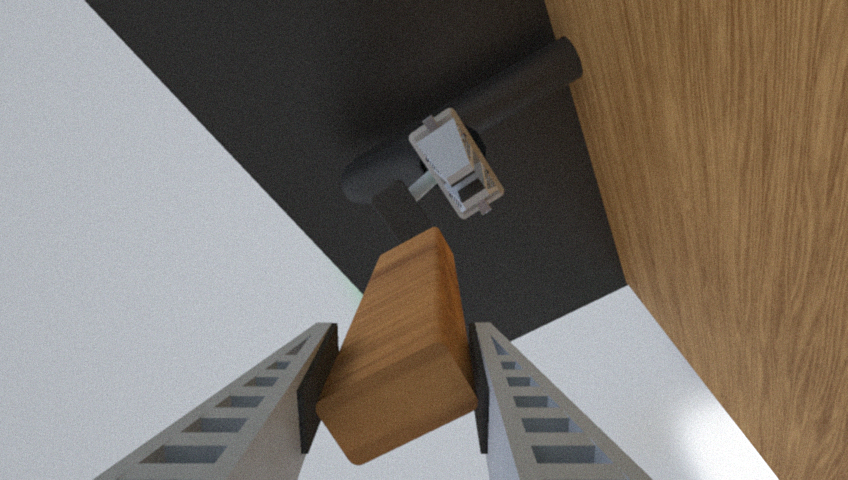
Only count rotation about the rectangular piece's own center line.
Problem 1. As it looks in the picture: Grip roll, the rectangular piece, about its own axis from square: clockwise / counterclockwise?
counterclockwise

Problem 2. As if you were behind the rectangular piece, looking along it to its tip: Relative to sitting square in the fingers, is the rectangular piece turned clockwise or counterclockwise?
counterclockwise

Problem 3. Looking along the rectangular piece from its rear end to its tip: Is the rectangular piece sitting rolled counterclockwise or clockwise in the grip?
counterclockwise

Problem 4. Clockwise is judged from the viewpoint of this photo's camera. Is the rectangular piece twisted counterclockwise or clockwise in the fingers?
counterclockwise
